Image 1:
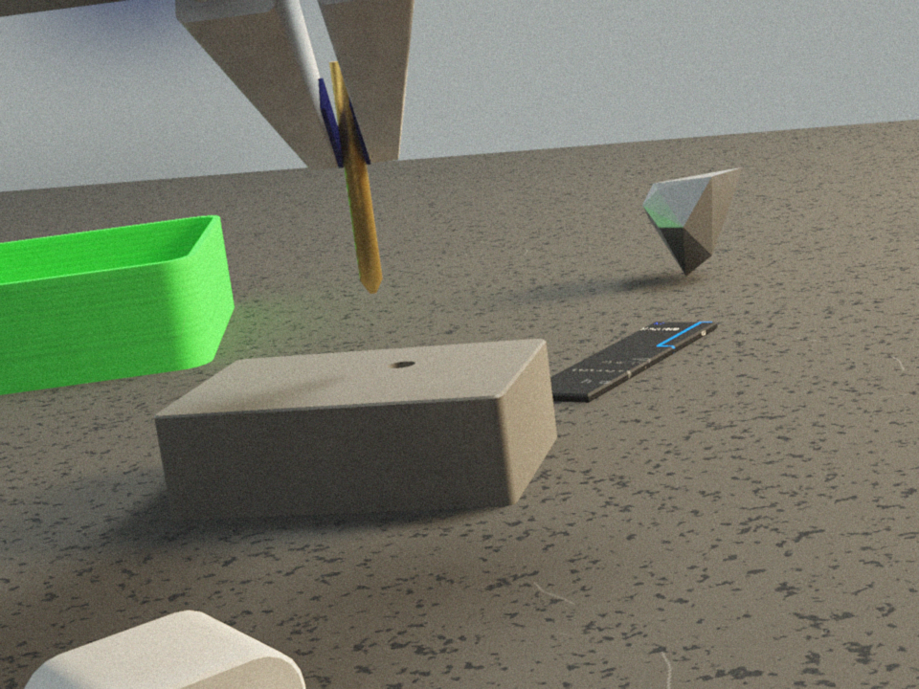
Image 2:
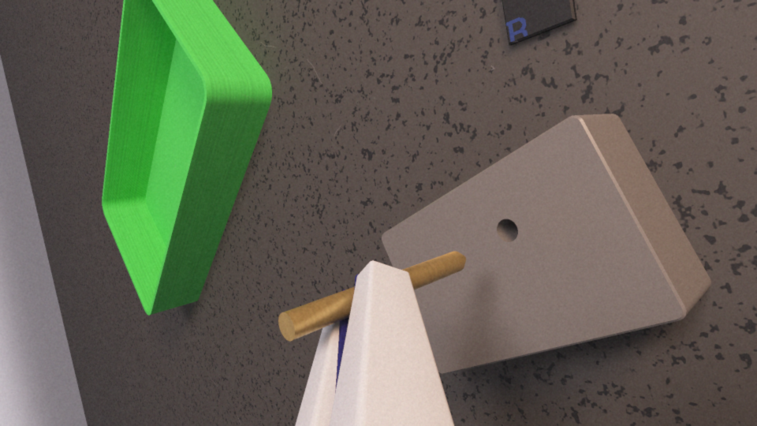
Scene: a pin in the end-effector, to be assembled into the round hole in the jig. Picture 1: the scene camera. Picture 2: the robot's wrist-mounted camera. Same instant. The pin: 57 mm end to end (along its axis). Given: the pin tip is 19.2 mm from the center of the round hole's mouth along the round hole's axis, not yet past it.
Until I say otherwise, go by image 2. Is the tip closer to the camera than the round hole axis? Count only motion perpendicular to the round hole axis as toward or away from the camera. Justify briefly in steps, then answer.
Image 2: tip at (463, 258), round hole at (507, 230)
Image 1: tip at (373, 293), round hole at (401, 364)
Let g be the gap along the axis, d the offset away from image 2's camera, and s the offset downward in image 2
s ≈ 3.1 mm
In image 2 it looks 13.4 mm out along the axis: 0.54 g + 0.84 d - 0.02 s = 13.4
In image 1 it looks 18.4 mm out along the axis: 0.98 g + 0.08 d - 0.21 s = 18.4
Solving: g = 19.1 mm, d = 3.7 mm
=> No
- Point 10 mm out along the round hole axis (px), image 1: (396, 325)
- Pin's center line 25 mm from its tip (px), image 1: (358, 192)
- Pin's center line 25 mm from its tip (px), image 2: (400, 282)
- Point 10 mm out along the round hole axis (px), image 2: (488, 237)
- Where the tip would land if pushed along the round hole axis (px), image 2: (501, 243)
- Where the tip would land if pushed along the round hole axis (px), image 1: (383, 368)
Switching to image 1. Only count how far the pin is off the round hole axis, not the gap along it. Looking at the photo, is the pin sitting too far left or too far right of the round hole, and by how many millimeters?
Too far left, 4.5 mm
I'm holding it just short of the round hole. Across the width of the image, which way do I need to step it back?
To the right.
